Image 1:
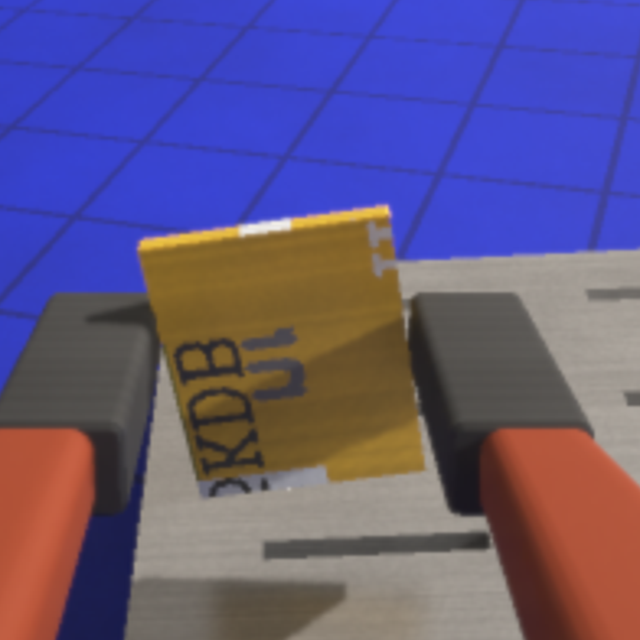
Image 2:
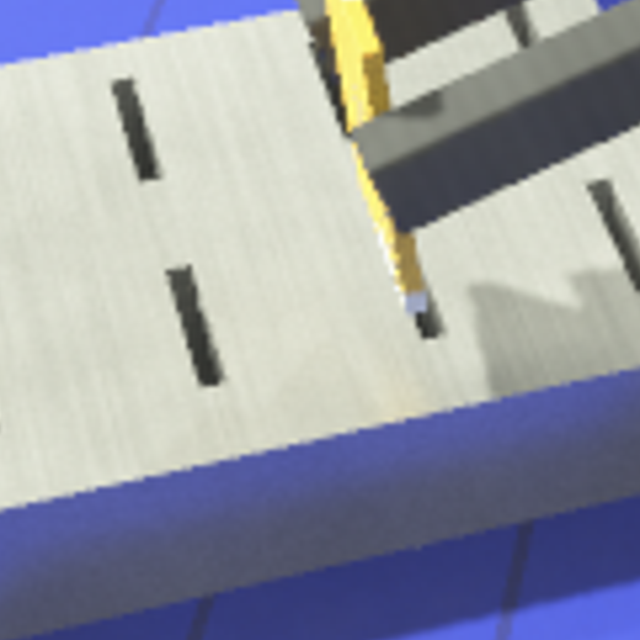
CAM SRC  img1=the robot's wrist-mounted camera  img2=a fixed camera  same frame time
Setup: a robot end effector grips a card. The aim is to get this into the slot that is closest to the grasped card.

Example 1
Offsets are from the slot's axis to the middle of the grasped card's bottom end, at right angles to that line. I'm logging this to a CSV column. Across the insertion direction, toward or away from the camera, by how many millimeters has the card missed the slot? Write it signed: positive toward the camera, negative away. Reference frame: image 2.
6.6
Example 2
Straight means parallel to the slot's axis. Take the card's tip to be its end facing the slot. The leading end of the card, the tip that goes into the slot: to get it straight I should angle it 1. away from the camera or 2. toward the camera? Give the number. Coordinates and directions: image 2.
2
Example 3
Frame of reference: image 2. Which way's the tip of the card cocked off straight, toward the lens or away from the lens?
Away
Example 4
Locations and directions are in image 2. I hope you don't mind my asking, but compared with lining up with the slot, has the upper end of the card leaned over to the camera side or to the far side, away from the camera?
Camera side
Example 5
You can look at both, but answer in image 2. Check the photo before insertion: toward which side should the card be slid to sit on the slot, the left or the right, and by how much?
The right, 1.3 mm
